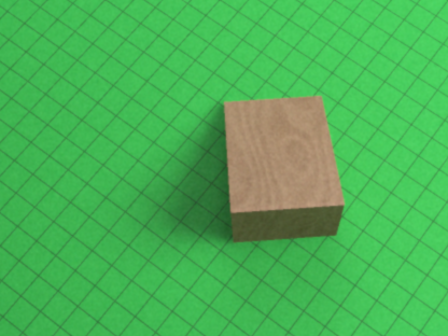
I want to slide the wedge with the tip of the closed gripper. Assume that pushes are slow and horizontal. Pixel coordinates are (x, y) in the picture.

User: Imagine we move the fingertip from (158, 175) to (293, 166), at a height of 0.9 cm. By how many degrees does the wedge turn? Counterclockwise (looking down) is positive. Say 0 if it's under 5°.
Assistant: -37
